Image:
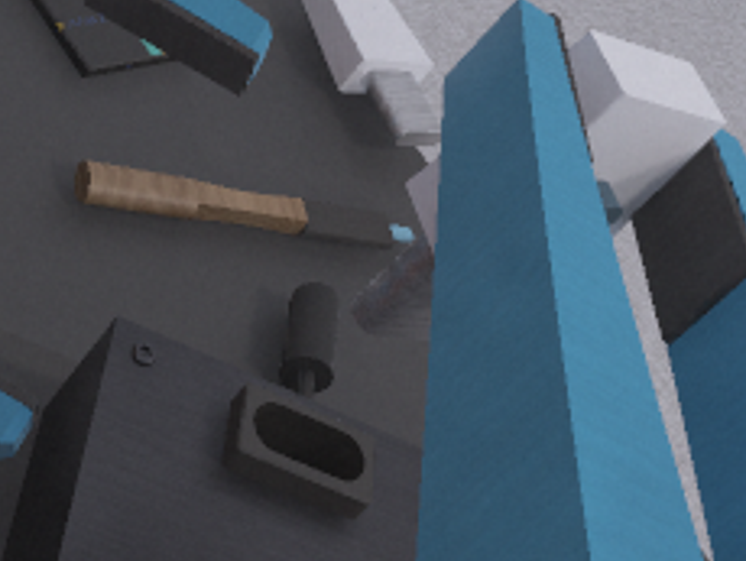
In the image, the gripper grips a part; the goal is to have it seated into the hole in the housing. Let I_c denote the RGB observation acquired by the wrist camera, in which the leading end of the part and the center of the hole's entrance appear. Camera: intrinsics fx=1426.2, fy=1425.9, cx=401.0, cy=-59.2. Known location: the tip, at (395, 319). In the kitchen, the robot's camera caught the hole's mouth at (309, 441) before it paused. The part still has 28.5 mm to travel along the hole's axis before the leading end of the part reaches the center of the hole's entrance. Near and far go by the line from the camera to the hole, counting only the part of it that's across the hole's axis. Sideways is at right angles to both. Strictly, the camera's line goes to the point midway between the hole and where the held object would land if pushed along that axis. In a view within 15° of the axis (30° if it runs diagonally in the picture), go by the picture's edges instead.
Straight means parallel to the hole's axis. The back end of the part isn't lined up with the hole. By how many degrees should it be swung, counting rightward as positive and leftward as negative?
-3°
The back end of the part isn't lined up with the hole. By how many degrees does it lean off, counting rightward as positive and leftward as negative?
+3°
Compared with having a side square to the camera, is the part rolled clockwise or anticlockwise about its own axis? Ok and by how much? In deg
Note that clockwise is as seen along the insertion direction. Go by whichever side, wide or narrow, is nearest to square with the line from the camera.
33 degrees clockwise
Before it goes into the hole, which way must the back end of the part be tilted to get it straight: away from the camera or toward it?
The back end must be tilted 3° toward the camera.
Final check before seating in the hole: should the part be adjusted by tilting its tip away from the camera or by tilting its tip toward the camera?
It should be adjusted by tilting its tip 3° away from the camera.
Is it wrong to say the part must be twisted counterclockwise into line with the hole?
Yes
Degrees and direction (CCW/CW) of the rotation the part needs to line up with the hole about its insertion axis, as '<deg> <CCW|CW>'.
24 CW
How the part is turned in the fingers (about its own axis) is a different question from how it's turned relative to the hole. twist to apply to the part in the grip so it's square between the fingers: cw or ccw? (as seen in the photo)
cw
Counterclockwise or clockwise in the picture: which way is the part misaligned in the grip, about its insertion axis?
counterclockwise
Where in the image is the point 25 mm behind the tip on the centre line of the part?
(503, 220)
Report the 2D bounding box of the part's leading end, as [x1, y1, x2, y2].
[351, 298, 437, 340]
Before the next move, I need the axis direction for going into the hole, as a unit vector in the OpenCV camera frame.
[-0.55, 0.70, 0.47]
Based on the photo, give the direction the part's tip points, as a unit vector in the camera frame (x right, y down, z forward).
[-0.61, 0.67, 0.43]
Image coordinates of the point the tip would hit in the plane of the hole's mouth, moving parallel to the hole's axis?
(296, 423)
